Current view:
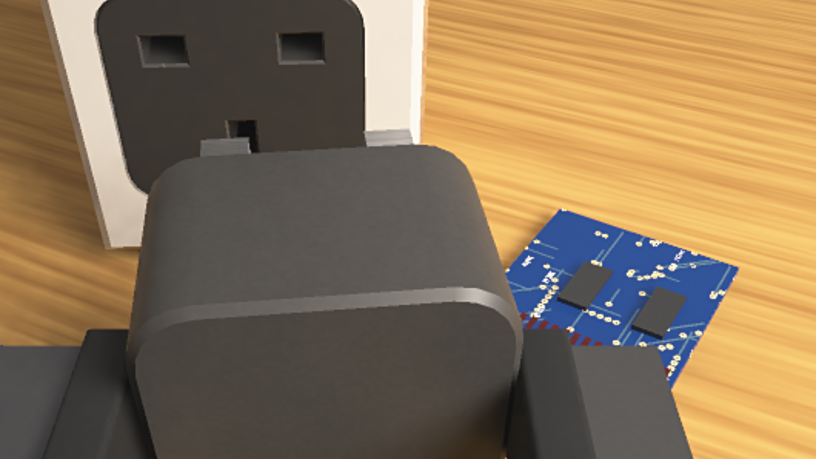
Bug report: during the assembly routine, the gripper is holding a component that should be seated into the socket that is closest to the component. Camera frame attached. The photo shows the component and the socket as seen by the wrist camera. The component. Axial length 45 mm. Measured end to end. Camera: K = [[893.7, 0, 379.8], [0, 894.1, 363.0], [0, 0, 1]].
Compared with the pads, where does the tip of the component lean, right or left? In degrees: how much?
6.3° left
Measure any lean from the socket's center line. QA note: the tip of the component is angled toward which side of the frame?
Left
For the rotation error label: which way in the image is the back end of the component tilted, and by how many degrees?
Right, 3.4°
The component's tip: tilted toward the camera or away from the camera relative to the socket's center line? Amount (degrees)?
0.8° away
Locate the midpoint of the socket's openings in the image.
[238, 104]
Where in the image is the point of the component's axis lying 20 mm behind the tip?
[319, 290]
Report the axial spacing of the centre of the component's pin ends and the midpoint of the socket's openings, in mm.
30
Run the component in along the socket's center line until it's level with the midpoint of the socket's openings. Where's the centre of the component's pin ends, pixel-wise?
[312, 105]
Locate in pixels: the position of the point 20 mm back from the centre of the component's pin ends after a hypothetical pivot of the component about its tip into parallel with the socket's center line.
[309, 291]
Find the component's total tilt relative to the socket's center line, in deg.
3.5
